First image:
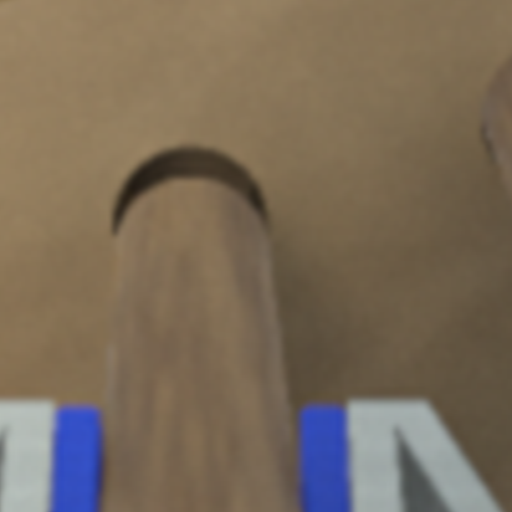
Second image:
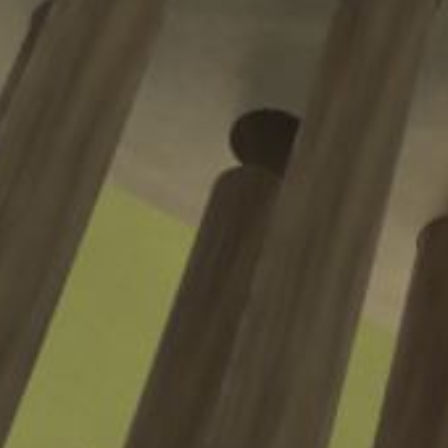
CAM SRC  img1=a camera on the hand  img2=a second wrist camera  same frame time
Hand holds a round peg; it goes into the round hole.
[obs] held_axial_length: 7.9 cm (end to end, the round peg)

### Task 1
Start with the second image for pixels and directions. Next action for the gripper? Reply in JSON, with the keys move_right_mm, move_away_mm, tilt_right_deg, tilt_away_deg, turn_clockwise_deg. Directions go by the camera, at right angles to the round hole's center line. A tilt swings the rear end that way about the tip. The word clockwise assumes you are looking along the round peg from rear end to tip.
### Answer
{"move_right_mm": 0.2, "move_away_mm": -0.1, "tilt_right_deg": 1, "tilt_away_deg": 0, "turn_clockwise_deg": 0}
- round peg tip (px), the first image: (191, 253)
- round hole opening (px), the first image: (190, 222)
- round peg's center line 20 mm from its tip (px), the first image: (195, 361)
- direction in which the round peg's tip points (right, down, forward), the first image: [-0.01, -0.32, 0.95]
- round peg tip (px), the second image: (255, 199)
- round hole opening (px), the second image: (273, 144)
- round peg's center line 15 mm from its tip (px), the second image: (216, 320)
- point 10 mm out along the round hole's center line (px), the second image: (250, 220)
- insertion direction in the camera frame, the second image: [0.25, -0.81, 0.53]
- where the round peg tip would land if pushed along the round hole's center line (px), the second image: (271, 145)
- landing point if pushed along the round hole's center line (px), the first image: (191, 219)
